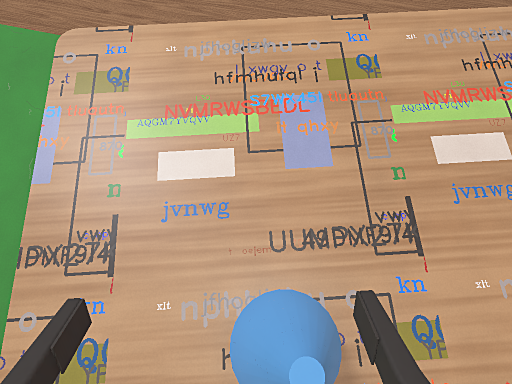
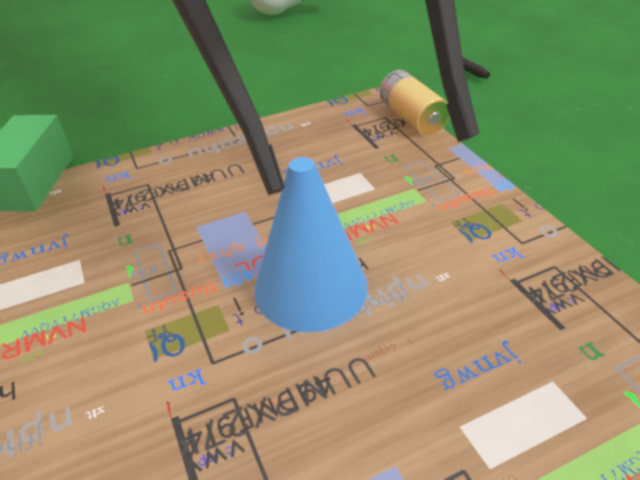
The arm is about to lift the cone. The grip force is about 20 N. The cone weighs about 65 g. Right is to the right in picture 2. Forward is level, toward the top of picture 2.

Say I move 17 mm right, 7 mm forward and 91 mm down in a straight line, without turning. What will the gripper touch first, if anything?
The cone
